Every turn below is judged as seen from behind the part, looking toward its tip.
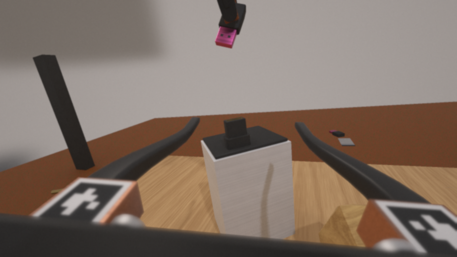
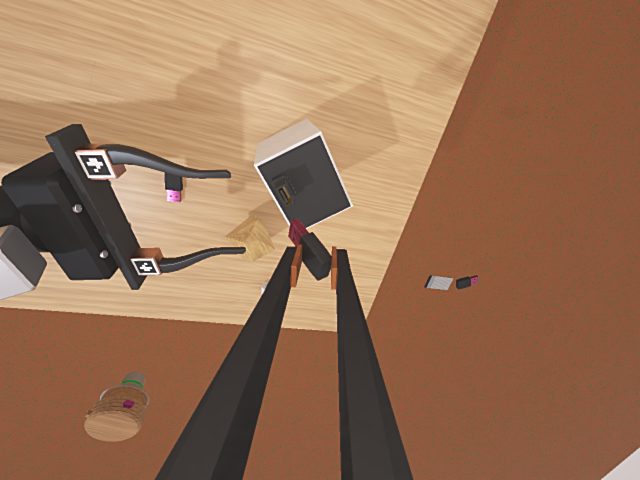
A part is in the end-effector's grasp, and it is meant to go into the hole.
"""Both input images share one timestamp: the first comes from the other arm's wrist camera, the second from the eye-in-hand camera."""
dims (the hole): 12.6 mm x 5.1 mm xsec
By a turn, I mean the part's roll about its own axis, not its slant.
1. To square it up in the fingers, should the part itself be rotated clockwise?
no
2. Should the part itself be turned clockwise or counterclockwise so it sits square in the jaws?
counterclockwise
